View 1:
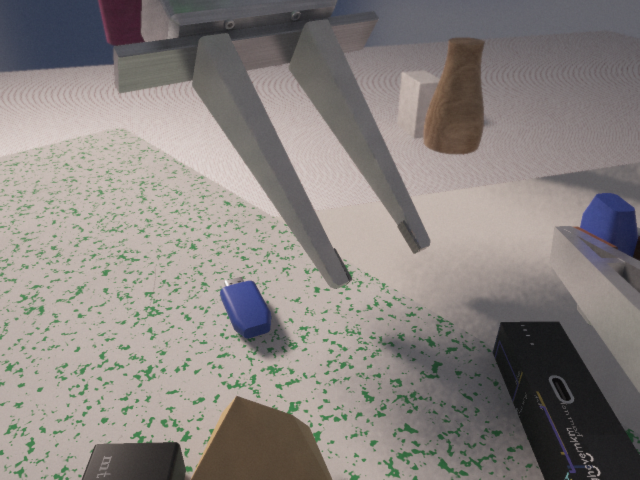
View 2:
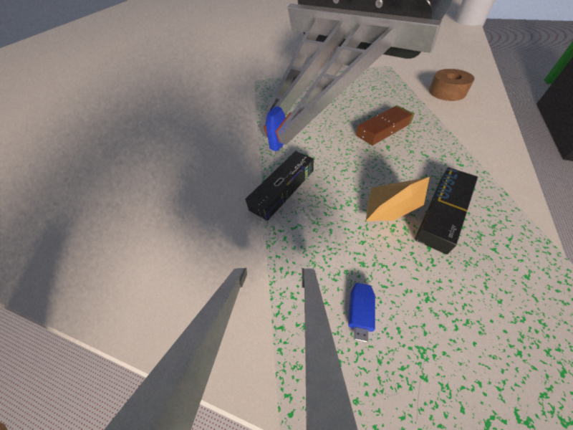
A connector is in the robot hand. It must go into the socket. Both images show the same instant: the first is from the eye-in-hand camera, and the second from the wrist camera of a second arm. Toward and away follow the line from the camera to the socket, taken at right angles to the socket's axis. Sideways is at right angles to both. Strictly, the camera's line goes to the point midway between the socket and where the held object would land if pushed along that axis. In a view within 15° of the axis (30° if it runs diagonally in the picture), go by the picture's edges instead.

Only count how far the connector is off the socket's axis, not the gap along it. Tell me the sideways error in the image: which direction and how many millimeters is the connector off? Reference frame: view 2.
Right, 3.0 mm

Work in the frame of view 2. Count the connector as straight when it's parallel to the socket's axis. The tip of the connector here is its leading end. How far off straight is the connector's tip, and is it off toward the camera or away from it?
6°, away from the camera
